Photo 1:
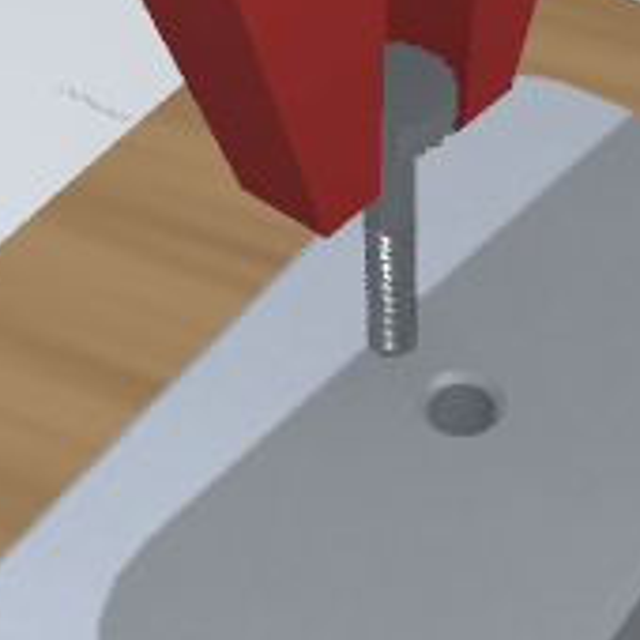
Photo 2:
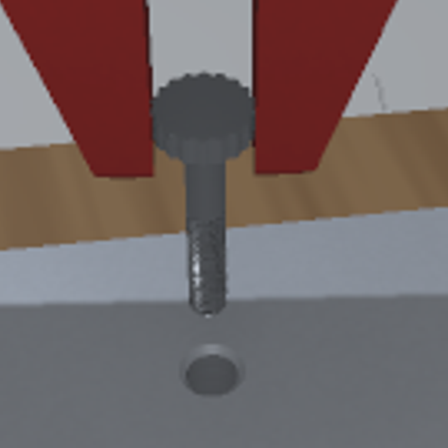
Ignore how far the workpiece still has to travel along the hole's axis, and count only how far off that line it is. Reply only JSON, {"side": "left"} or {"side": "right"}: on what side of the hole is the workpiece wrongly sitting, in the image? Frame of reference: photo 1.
{"side": "left"}
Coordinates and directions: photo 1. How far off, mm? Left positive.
4 mm
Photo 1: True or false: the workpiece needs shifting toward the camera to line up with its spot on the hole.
True
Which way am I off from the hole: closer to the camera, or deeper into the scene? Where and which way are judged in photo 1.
Deeper into the scene.
